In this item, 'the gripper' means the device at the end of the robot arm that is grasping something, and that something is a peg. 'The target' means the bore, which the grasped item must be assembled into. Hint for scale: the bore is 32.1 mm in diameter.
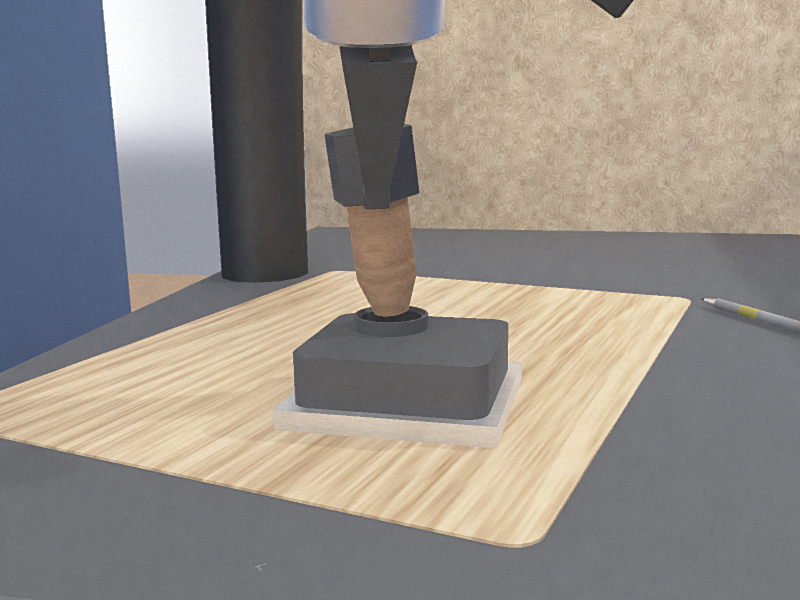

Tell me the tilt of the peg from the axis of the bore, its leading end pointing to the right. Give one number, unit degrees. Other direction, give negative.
6

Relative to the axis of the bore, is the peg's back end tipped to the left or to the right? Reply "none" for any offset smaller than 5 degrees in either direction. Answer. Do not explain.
Left

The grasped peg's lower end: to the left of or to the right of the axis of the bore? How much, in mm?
Right, 0.3 mm

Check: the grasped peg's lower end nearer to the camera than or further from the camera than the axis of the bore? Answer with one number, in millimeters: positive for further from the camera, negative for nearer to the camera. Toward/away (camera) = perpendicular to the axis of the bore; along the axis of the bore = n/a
1.4

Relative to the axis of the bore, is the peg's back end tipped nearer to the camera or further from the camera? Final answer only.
Nearer

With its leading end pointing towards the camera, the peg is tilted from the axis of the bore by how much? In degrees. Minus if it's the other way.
-4
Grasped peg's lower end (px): (391, 310)
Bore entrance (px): (391, 313)
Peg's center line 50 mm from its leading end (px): (378, 216)
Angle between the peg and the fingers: 21 degrees
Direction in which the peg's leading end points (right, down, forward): [0.12, 0.95, 0.29]
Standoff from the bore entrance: 1.3 mm
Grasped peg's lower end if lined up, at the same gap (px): (391, 311)
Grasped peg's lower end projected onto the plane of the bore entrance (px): (391, 313)
